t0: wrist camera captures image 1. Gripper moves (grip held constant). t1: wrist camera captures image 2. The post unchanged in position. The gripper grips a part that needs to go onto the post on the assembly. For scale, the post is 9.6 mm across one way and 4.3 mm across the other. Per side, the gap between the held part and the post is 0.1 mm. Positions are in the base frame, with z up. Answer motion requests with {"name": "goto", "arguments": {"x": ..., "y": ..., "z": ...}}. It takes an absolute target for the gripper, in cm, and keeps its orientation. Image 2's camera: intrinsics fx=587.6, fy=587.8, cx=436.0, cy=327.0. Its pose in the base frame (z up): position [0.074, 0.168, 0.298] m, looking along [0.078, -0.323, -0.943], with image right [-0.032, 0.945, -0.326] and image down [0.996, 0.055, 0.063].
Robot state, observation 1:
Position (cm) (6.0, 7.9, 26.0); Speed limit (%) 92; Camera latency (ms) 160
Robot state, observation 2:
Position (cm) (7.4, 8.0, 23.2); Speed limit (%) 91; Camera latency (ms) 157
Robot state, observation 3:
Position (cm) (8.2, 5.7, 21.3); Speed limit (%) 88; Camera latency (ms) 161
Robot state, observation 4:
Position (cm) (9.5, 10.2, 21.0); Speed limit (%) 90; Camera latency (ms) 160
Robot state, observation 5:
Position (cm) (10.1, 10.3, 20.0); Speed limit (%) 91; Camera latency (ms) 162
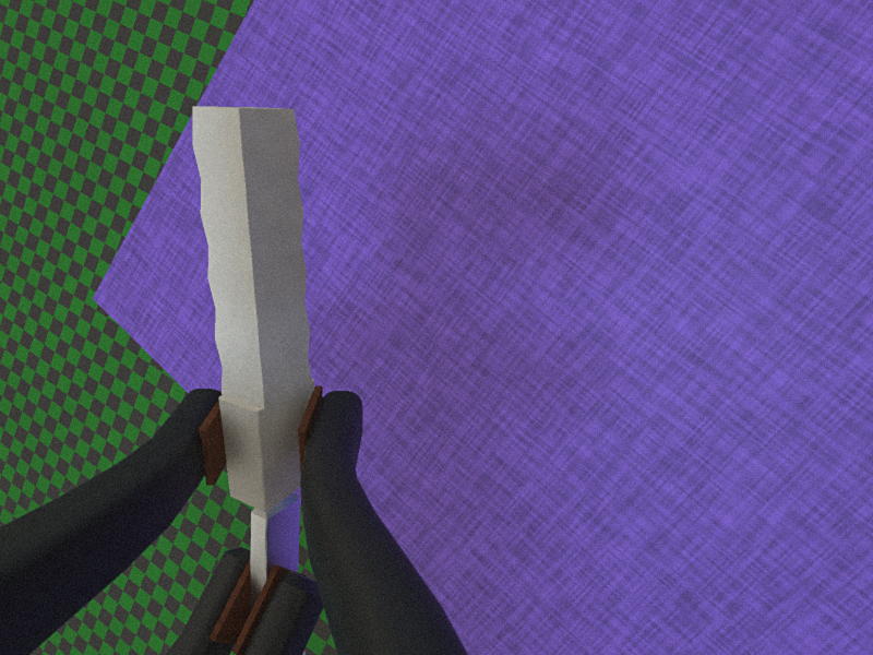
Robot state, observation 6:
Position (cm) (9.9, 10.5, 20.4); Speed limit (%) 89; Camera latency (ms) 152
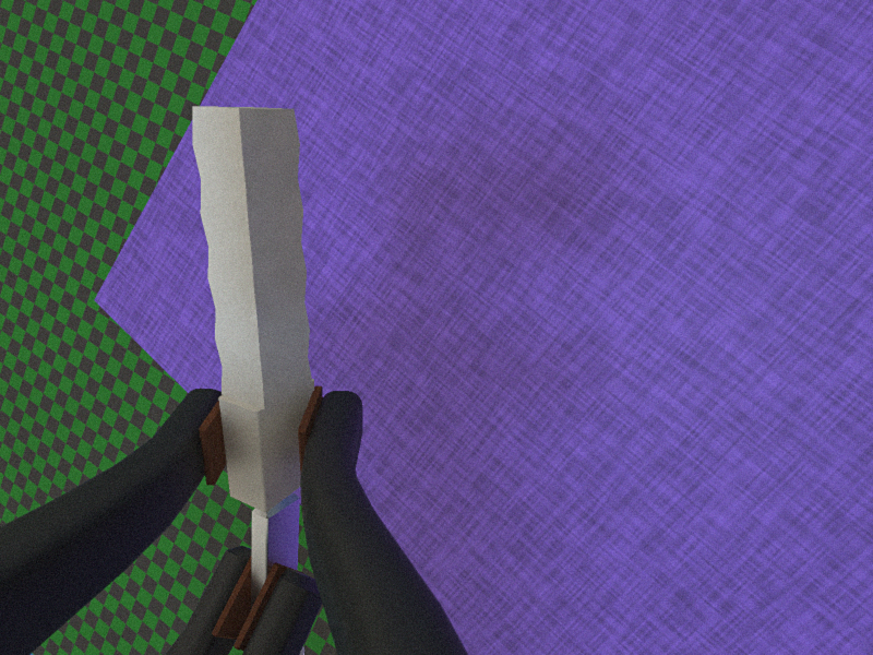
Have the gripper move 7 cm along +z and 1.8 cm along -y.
{"name": "goto", "arguments": {"x": 9.9, "y": 8.7, "z": 27.4}}
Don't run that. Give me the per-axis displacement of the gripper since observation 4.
(0.4, 0.3, -0.6)
